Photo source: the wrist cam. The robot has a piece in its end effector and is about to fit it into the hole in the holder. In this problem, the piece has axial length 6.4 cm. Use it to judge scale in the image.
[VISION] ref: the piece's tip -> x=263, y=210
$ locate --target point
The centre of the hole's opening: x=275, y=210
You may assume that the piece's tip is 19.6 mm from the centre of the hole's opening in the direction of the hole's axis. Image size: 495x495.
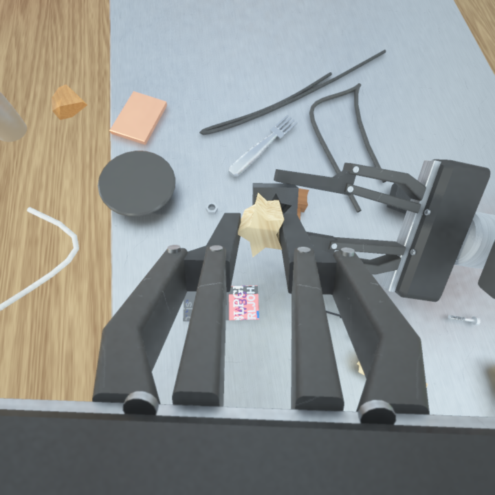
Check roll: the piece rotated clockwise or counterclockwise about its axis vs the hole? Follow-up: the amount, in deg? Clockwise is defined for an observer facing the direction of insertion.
17° counterclockwise
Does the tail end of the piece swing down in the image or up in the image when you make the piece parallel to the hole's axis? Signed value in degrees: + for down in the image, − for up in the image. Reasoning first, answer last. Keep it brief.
Leading end at x=263, y=210
50 mm back along its center line: x=262, y=227
If it were straight, that would be at x=268, y=228
The difference has a component of 1.5 px up in the image
At about 1.91 px/mm, that's 1.5 / 1.91 = 0.8 mm
Its tail end leans asin(0.8 / 50) = 1° that way, so its leading end points down in the image
Final answer: 1
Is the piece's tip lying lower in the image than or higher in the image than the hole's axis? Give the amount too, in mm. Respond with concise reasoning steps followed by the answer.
Leading end at x=263, y=210, hole at x=275, y=210
Gap along the axis ≈ 19.6 mm
Pushed straight in, it lands at x=261, y=205
Its miss has a component of 5.2 px up in the image
Scale that way ≈ 1.36 px/mm
Offset = 5.2 / 1.36 = 3.8 mm
Final answer: 3.8 mm higher
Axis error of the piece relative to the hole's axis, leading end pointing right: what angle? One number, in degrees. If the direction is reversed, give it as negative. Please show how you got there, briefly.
Leading end at x=263, y=210
50 mm back along its center line: x=262, y=227
If it were straight, that would be at x=268, y=228
The difference has a component of 6.2 px left
At about 1.97 px/mm, that's 6.2 / 1.97 = 3.1 mm
Its tail end leans asin(3.1 / 50) = 4° that way, so its leading end points right
Final answer: 4
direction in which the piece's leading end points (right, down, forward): [0.06, -0.29, 0.96]
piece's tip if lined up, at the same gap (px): x=277, y=216
